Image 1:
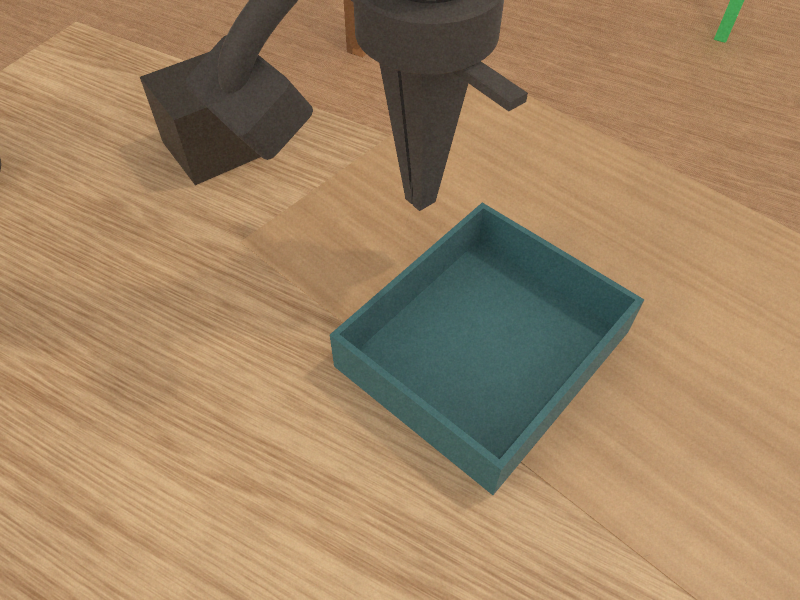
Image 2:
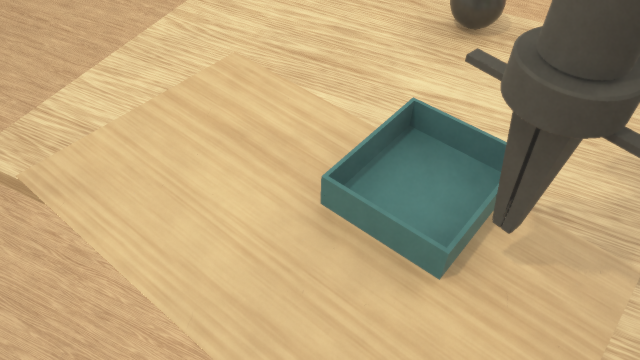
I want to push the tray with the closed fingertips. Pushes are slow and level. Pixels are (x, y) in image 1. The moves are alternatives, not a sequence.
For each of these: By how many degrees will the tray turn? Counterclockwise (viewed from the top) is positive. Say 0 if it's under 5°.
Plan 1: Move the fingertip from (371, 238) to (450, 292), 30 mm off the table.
0
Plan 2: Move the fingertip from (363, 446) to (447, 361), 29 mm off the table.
0
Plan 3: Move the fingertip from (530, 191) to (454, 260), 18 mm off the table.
17
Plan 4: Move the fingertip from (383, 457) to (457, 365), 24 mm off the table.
0
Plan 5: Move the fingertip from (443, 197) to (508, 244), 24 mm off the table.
-17
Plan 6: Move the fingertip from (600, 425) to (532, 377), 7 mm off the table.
0
